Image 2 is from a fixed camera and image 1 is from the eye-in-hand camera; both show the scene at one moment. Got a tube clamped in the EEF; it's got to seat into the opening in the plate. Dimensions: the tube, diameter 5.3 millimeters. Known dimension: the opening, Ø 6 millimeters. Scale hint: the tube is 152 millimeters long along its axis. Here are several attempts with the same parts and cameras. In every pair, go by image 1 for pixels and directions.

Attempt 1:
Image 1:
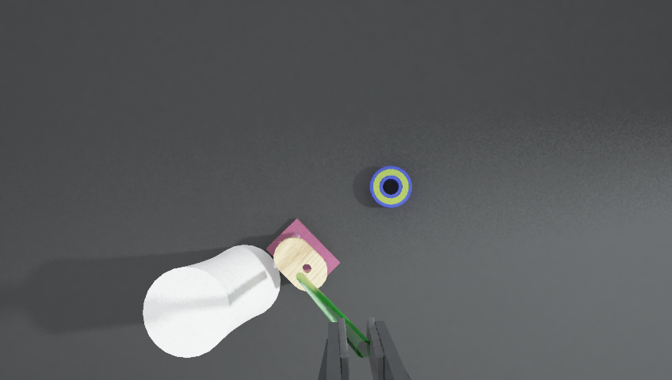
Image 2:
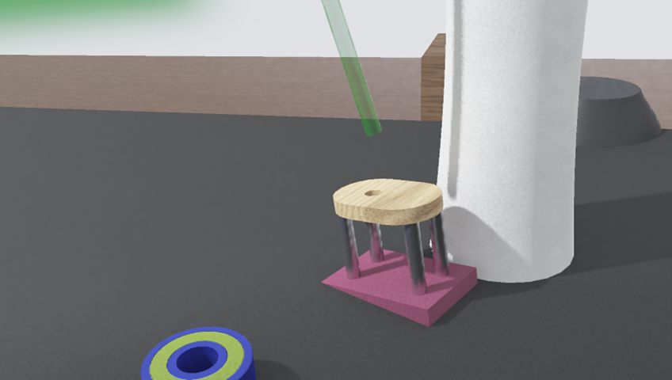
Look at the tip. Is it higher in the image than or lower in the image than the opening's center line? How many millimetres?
0.5 mm lower
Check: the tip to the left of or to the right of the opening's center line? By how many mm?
3.1 mm left
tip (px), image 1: x=300, y=276

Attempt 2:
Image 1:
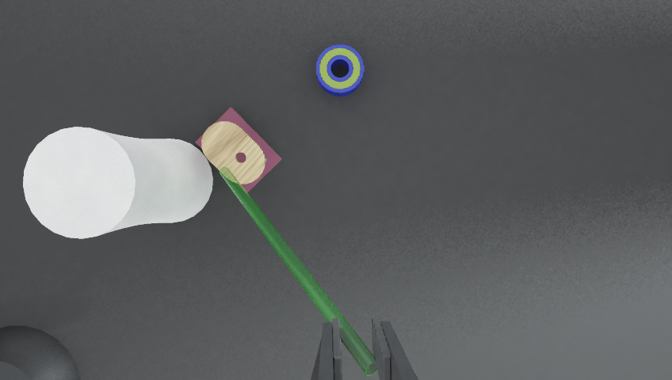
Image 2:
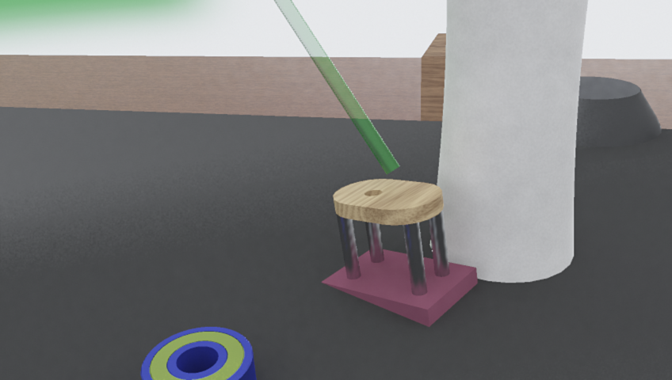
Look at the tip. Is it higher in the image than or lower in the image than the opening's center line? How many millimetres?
7.0 mm lower
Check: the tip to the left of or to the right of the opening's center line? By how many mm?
8.6 mm left
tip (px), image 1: x=224, y=171

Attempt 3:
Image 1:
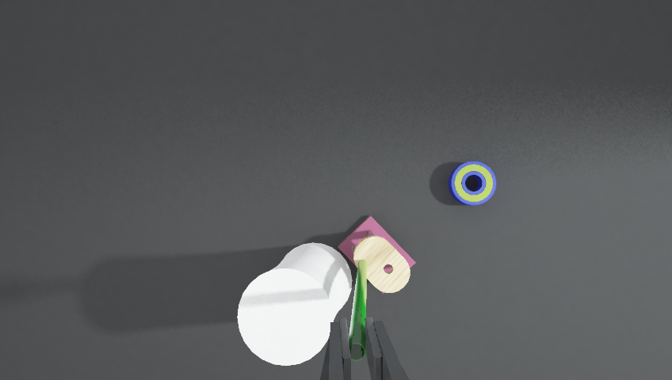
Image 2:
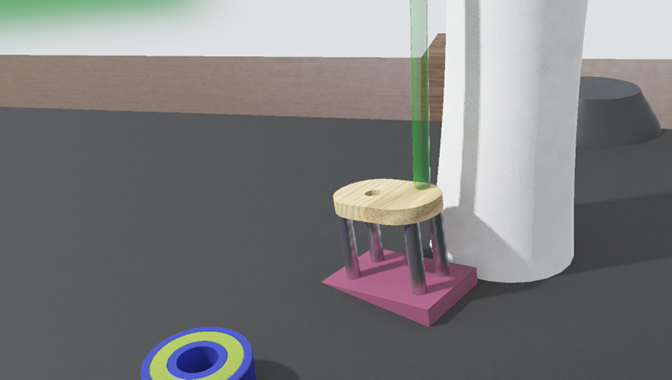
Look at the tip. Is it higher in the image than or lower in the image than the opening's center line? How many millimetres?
3.4 mm higher
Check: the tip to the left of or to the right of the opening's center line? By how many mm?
15.8 mm left
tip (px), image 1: x=362, y=263
